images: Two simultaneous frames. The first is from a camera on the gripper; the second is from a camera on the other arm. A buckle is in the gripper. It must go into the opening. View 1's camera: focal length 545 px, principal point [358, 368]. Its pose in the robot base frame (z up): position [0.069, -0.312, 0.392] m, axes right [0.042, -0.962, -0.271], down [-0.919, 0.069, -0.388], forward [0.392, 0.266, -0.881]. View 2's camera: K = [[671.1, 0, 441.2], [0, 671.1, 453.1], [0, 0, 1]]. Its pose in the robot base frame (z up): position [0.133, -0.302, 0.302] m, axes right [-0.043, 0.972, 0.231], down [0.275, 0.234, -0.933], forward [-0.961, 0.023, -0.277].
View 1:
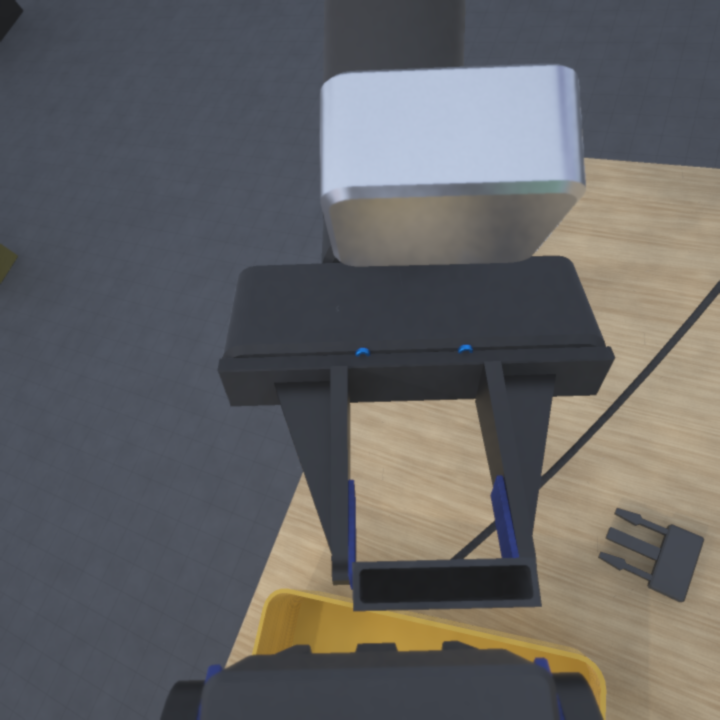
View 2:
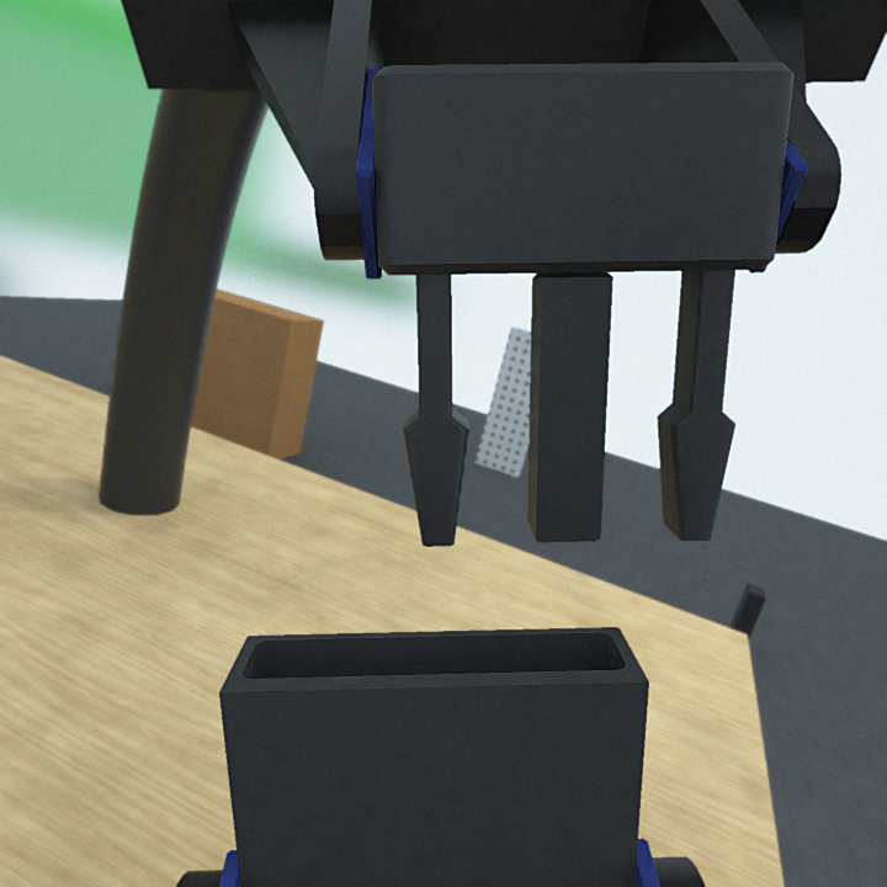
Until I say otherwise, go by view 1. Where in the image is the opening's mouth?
[445, 584]
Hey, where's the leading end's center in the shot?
[376, 661]
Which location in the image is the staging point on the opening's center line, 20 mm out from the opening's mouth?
[458, 583]
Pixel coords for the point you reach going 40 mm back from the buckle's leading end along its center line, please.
[378, 701]
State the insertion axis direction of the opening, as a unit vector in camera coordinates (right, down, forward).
[0.03, 0.37, 0.93]
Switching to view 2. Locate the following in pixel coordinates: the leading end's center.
[562, 533]
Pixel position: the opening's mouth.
[434, 654]
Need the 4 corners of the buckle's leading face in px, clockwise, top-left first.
[422, 526], [691, 520], [713, 540], [422, 546]
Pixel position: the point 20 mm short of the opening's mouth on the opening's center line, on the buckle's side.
[431, 465]
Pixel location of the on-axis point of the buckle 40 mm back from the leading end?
[574, 173]
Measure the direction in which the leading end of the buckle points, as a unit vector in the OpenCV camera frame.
[0.01, 0.97, 0.25]
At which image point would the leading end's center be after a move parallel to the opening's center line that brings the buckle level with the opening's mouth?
[560, 590]
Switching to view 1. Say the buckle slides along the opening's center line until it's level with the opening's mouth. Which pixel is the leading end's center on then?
[376, 656]
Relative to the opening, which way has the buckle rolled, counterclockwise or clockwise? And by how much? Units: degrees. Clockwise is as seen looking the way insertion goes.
0°
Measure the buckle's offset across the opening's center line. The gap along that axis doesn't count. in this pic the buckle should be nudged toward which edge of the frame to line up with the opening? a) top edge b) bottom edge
a
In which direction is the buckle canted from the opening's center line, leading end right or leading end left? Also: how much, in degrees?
0°
